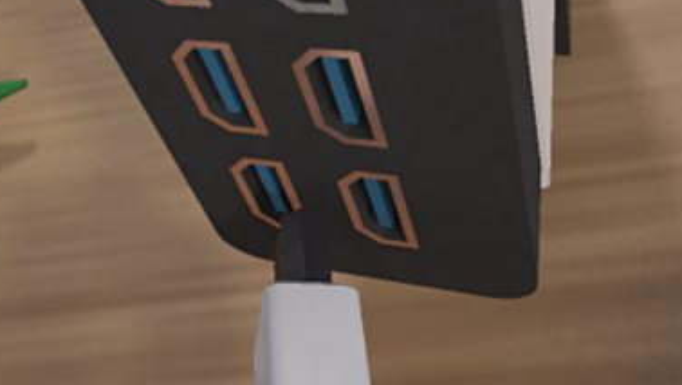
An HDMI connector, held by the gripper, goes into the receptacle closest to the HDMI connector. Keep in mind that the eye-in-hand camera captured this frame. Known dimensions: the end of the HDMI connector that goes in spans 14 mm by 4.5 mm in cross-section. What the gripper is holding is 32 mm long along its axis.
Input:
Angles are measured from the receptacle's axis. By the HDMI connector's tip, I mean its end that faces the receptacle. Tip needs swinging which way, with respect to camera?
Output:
Toward the camera.

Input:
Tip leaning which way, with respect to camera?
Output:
Away from the camera.

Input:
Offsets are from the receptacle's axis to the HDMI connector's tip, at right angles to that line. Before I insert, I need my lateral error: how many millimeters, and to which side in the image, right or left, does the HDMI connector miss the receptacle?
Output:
4 mm, right

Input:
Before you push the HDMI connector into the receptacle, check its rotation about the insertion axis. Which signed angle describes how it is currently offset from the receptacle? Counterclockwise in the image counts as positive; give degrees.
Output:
-18°

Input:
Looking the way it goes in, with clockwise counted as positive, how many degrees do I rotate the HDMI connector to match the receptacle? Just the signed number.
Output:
-18

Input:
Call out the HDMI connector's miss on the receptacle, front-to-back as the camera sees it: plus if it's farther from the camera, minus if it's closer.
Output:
+1 mm

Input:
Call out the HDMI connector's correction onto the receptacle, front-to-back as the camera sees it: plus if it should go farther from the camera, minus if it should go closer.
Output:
-1 mm

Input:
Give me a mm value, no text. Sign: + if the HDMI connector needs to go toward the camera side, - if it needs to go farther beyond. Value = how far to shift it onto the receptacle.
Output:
1

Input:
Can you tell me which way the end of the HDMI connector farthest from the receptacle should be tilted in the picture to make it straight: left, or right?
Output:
Left
